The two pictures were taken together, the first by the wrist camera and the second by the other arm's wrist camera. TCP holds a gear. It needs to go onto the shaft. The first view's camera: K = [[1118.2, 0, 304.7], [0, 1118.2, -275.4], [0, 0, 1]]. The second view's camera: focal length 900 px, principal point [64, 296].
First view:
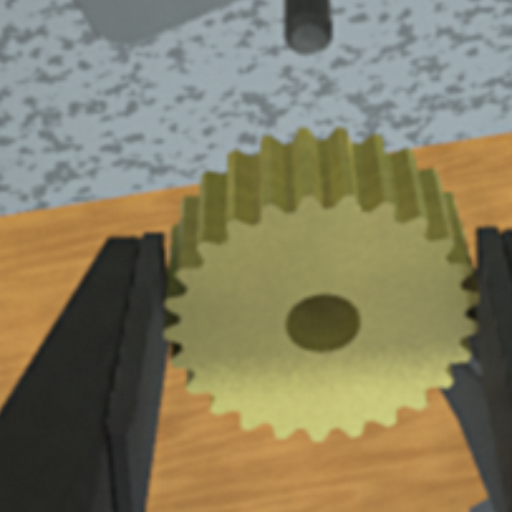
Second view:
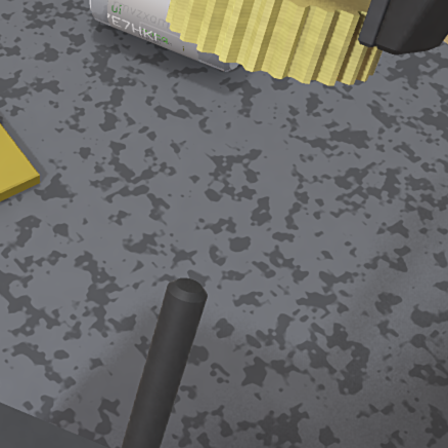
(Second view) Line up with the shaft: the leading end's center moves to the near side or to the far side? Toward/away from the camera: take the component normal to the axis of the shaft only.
near side
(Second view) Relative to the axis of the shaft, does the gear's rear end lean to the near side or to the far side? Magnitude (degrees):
near side, 2 degrees
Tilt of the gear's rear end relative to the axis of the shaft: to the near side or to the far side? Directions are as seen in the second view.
near side
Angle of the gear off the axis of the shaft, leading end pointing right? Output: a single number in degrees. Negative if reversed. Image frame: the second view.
-1
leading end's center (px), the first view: [317, 248]
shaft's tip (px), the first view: [308, 38]
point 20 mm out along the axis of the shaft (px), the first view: [312, 131]
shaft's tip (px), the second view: [189, 285]
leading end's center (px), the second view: [269, 41]
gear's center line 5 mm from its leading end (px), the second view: [280, 7]
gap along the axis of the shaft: 41.1 mm
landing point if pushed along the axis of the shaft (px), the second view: [196, 282]
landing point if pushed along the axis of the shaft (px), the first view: [308, 27]
